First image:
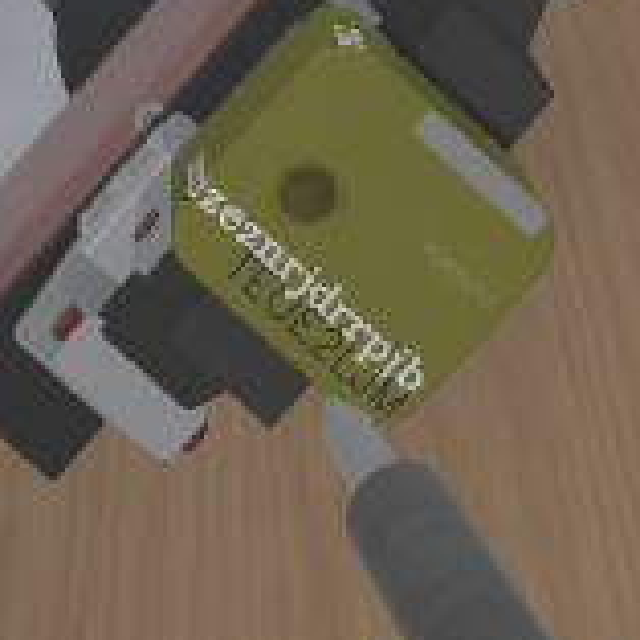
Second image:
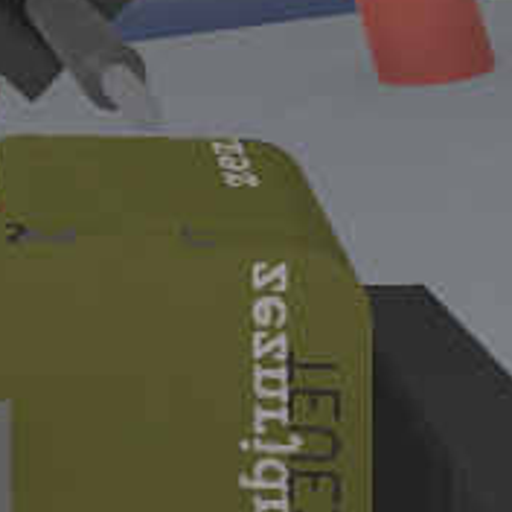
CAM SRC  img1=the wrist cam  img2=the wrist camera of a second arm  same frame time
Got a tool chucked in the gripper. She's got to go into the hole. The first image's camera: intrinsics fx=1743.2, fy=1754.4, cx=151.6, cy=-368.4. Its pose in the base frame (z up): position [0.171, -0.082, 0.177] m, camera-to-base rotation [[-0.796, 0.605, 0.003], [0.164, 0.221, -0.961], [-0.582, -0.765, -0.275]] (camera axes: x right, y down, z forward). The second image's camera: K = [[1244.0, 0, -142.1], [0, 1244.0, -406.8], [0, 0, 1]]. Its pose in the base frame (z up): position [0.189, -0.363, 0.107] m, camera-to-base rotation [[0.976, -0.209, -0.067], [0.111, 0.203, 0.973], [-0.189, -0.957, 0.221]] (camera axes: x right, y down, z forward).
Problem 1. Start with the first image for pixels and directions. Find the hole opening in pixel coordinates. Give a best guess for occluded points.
(309, 199)
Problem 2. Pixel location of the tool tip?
(327, 399)
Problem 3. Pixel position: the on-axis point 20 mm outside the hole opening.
(325, 277)
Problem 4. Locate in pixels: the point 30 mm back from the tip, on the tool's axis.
(446, 592)
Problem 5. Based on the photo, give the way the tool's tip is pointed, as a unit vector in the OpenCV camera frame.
[-0.18, -0.02, 0.98]
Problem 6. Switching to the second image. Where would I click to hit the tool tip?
(159, 129)
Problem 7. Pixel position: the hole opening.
(143, 239)
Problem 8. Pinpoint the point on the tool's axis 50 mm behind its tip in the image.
(63, 16)
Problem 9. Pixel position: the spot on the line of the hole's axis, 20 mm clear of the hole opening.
(117, 130)
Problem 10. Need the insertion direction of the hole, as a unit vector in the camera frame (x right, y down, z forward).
[-0.09, 0.05, -0.99]
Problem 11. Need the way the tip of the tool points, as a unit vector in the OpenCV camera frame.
[0.05, -0.09, -0.99]
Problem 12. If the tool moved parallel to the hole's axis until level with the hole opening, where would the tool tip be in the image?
(209, 287)
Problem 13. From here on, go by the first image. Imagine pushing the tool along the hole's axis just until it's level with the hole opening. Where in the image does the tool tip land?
(302, 265)
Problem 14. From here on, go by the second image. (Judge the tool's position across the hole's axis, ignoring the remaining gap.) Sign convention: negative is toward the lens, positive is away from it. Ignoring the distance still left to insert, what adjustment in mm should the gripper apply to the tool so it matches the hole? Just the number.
-5.5
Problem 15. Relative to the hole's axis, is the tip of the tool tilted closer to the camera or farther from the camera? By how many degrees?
closer, 6°
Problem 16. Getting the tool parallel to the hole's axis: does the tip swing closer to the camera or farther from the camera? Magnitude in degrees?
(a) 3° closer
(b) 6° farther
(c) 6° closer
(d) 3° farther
b
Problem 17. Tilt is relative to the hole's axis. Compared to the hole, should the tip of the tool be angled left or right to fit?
Left.
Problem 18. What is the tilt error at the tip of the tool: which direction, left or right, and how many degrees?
Right, 10°
